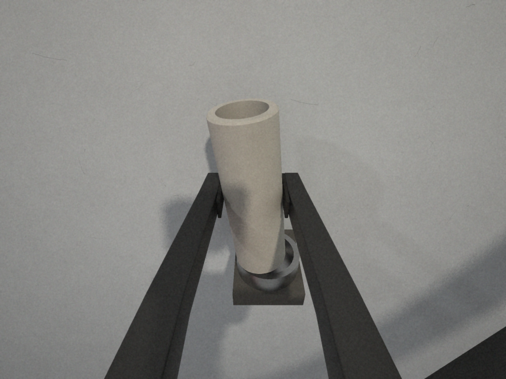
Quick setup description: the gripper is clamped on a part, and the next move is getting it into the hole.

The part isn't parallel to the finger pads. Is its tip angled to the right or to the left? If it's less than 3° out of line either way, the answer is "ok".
right
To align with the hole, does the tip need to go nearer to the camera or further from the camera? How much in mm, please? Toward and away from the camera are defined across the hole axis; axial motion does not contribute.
4 mm further
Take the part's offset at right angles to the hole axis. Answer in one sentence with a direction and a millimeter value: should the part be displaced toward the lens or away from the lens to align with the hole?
It should be displaced 4 mm away from the lens.
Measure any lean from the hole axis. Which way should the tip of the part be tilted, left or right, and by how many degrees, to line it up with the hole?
Left, 6 degrees
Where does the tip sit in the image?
(260, 252)
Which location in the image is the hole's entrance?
(267, 251)
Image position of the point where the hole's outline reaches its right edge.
(293, 253)
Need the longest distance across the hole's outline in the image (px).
51
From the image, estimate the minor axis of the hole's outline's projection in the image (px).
40
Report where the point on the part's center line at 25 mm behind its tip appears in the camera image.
(257, 228)
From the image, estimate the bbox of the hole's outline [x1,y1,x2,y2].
[242, 233, 293, 273]
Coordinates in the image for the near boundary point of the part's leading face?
(259, 273)
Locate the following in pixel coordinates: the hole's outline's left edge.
(242, 250)
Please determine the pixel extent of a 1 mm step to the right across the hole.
1.3
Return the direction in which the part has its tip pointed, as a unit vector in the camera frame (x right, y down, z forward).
[0.10, 0.81, 0.58]
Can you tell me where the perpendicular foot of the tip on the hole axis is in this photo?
(268, 248)
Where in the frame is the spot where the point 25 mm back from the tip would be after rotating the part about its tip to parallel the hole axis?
(261, 227)
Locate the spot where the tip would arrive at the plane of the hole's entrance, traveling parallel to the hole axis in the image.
(260, 256)
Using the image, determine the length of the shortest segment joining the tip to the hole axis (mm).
7
